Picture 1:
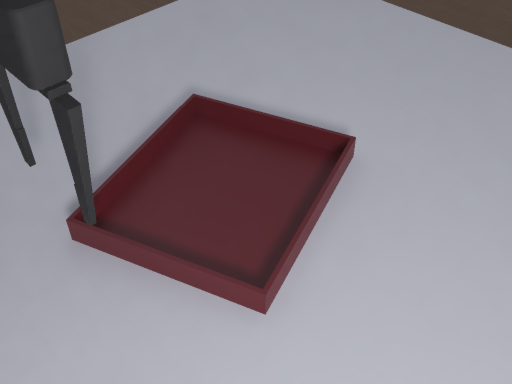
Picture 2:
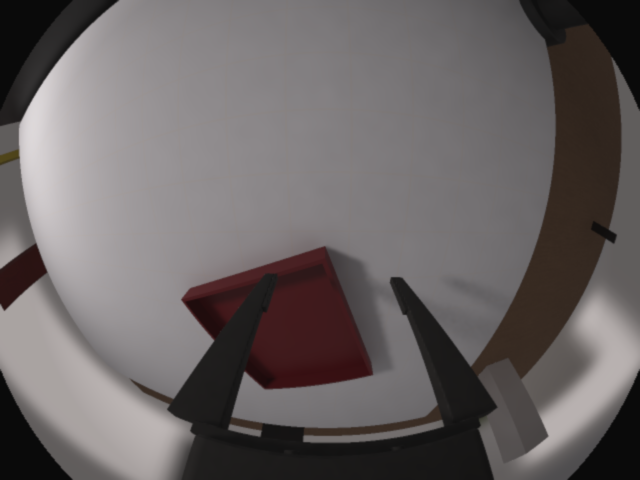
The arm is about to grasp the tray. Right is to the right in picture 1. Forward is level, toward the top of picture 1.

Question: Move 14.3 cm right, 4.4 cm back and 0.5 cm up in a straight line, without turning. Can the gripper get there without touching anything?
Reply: Yes
